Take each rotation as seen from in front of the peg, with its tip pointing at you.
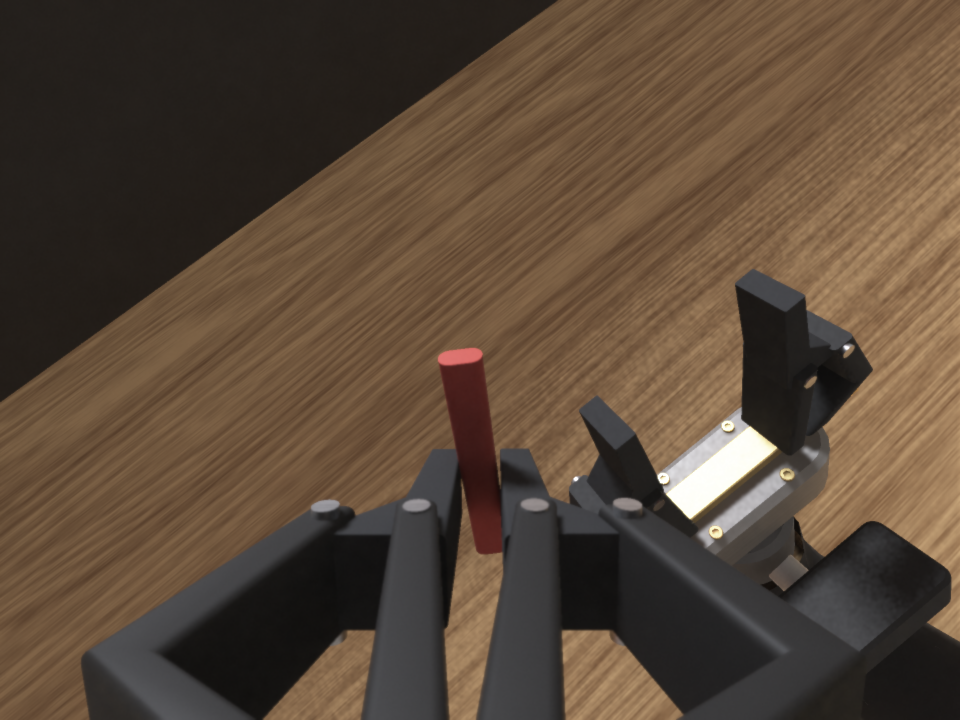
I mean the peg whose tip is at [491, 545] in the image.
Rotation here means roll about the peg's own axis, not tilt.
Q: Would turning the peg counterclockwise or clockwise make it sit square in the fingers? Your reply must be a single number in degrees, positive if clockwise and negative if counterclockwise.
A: -4
